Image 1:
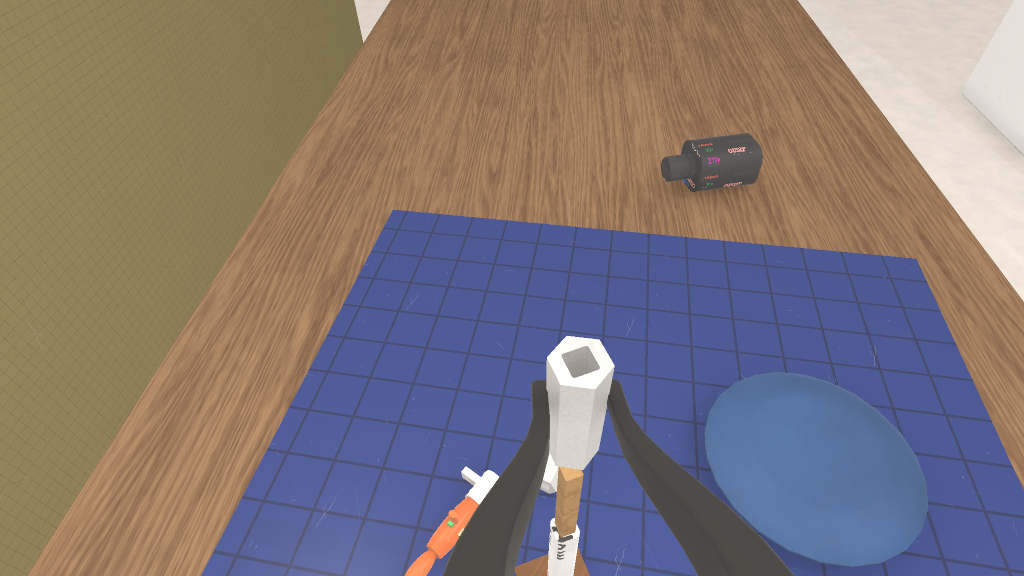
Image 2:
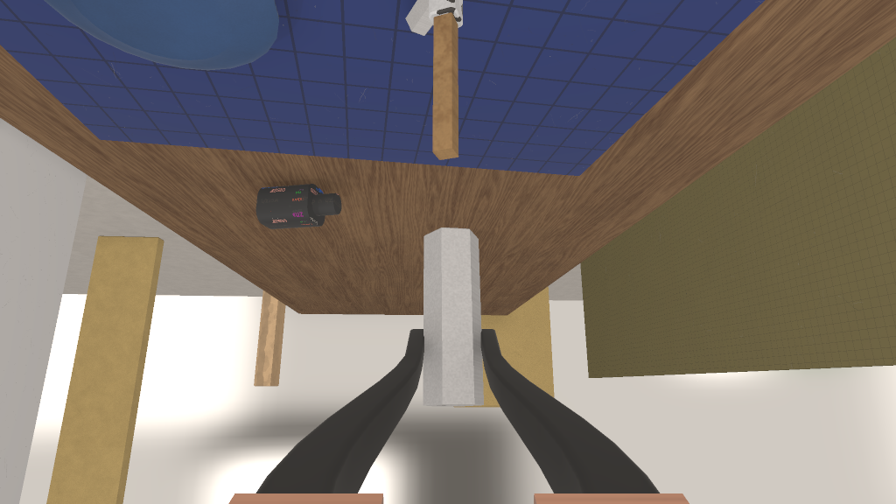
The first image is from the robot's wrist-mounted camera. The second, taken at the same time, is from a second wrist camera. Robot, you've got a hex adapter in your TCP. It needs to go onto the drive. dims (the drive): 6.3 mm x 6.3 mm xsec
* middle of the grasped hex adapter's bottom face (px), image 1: (571, 446)
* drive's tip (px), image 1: (571, 469)
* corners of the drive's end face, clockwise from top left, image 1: (558, 464), (575, 458), (584, 475), (565, 481)
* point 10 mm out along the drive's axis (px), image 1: (572, 454)
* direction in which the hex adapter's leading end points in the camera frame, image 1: [0.04, 0.64, 0.76]
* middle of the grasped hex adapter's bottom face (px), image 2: (451, 236)
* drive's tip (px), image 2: (445, 154)
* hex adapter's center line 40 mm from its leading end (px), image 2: (453, 388)
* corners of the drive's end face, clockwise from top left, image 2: (432, 151), (452, 147), (459, 157), (439, 160)
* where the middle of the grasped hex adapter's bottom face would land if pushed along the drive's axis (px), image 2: (451, 143)
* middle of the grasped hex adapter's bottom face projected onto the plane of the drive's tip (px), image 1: (567, 489)
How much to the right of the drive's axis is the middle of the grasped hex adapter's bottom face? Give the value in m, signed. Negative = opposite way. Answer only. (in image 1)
-0.0005
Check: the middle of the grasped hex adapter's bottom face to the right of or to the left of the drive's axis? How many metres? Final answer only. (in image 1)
left, 0.0005 m
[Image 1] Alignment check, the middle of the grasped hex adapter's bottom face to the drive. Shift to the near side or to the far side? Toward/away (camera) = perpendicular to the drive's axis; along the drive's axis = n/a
far side
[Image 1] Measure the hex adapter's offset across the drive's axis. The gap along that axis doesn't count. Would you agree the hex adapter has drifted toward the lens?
Yes
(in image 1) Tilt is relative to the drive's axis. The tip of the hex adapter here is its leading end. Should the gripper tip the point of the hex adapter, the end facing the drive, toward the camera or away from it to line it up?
Toward the camera
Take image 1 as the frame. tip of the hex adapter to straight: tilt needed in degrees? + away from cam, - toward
-4°
